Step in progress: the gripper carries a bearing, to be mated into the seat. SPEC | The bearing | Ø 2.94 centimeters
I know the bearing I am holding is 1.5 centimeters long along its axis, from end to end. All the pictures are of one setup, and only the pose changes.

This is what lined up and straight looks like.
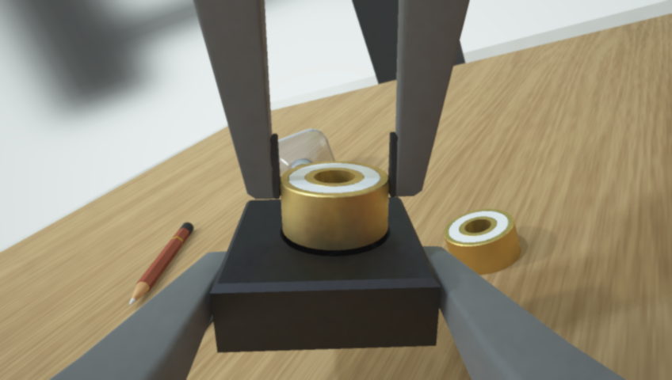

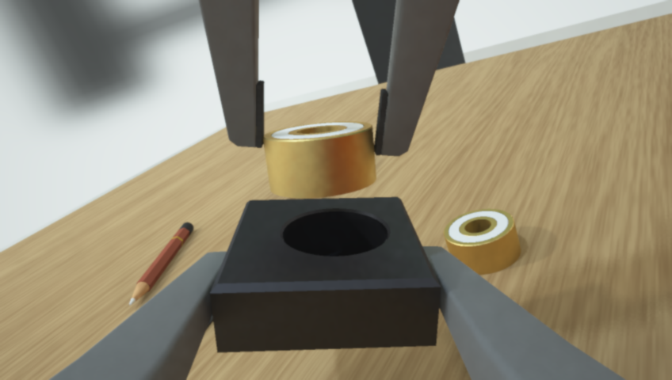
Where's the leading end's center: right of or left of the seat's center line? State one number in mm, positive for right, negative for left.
-3.1

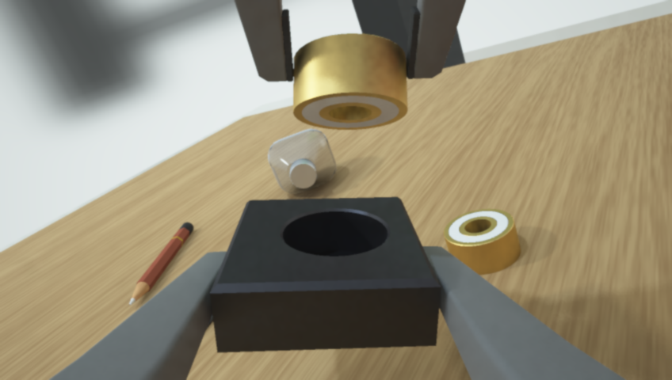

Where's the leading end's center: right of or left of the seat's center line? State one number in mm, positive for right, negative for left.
4.3

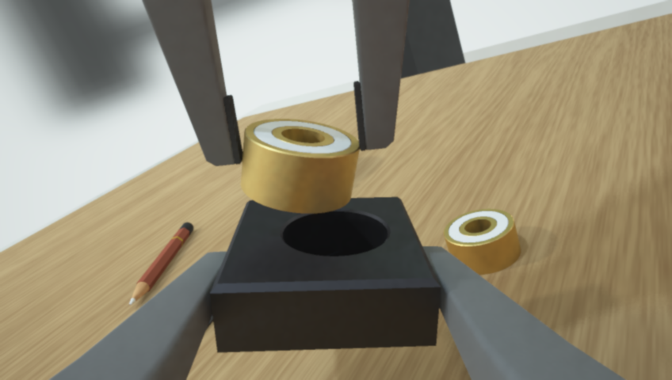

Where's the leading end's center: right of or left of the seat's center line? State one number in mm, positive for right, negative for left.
-10.2

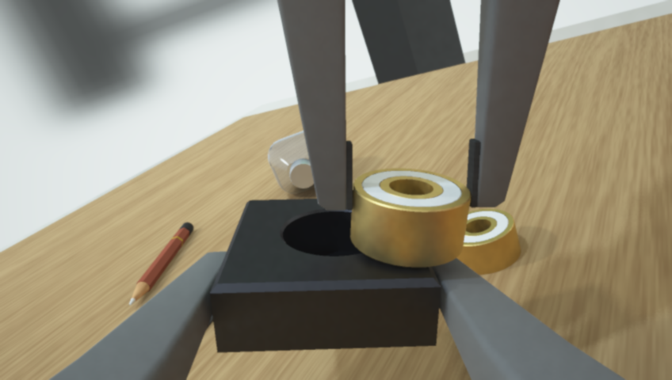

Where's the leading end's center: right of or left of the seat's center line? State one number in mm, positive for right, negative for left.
19.3

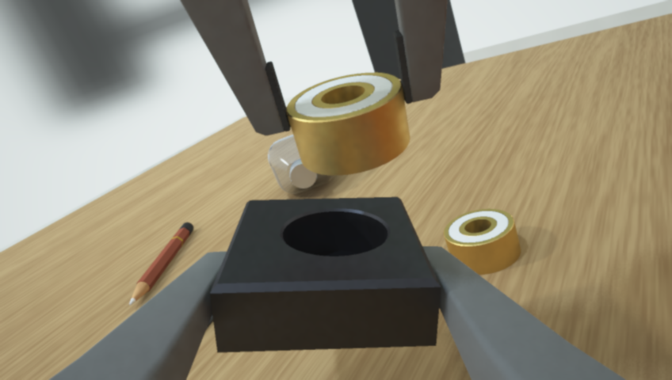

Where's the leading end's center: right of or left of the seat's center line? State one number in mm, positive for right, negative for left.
5.4

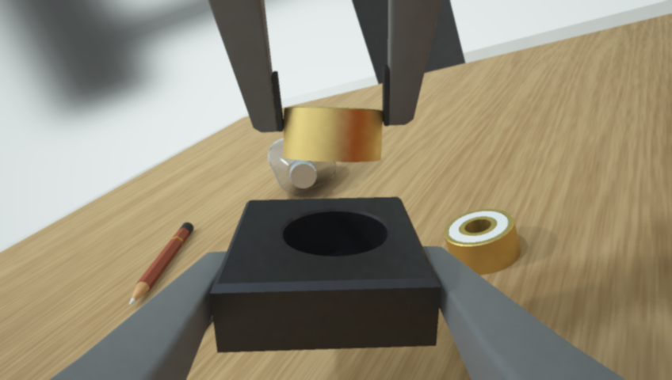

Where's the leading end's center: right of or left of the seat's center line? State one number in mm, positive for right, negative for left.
-0.6

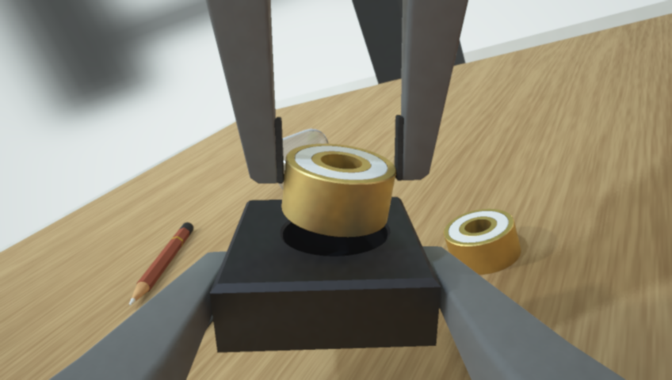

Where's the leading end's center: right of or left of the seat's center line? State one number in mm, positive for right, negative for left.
0.0
